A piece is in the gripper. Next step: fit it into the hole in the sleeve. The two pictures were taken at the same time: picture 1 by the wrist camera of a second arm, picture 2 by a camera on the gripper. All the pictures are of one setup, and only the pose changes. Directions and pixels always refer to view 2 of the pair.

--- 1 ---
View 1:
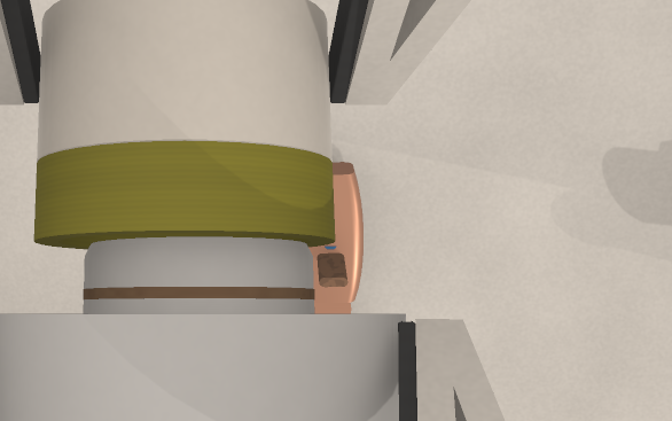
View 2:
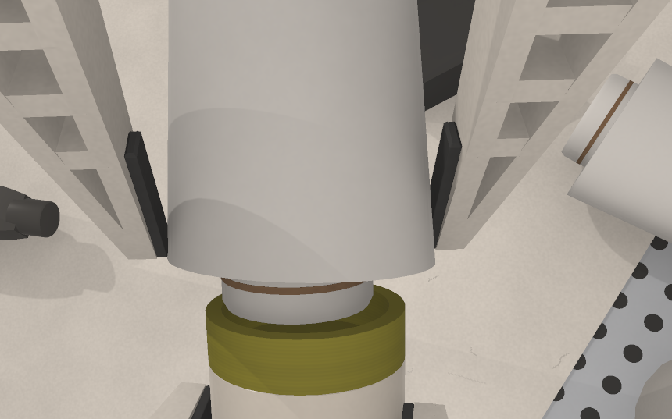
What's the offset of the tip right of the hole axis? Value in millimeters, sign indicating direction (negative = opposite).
-1
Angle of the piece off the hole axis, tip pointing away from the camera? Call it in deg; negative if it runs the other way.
0
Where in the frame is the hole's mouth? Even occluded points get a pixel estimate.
(305, 304)
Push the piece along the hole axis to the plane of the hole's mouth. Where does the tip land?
(297, 301)
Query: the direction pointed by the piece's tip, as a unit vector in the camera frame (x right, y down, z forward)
[0.03, 0.98, 0.20]

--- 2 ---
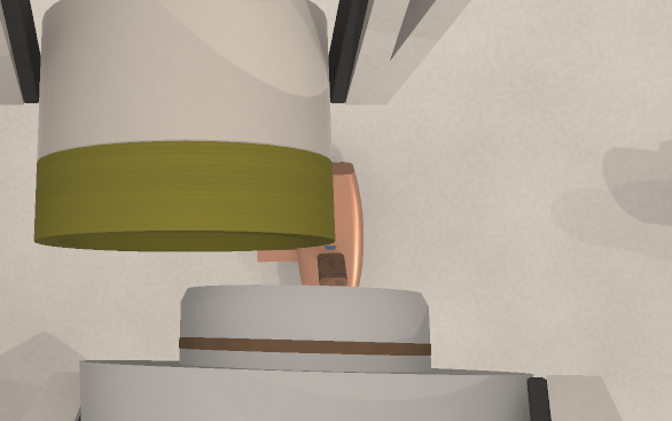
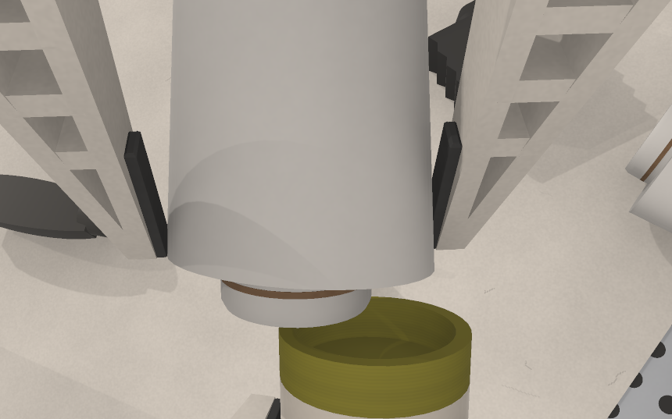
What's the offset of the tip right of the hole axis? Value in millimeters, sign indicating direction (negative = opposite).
-13
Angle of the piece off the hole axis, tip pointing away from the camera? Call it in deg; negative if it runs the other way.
2
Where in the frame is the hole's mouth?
(373, 326)
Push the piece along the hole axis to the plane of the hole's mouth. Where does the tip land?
(296, 330)
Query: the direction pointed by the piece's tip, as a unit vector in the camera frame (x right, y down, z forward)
[0.00, 0.97, 0.25]

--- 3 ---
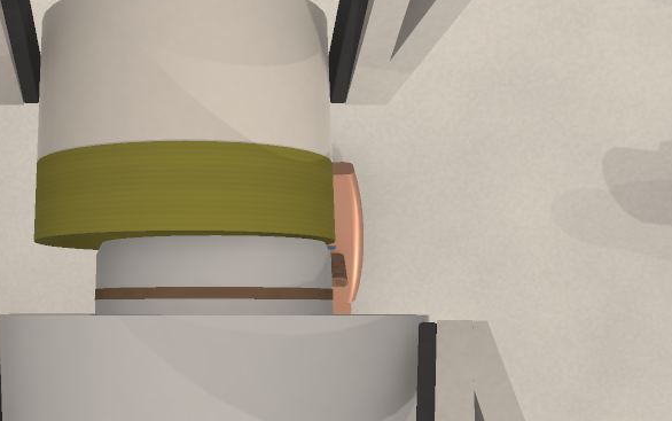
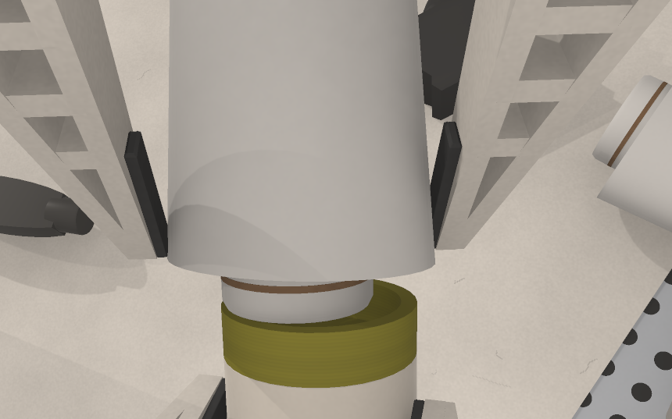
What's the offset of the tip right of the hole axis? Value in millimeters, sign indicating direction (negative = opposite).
-3
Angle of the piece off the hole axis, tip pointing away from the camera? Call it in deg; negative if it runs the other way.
0
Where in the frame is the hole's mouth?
(318, 299)
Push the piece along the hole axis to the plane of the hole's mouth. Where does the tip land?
(297, 301)
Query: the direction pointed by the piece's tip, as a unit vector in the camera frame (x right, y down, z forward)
[0.03, 0.98, 0.19]
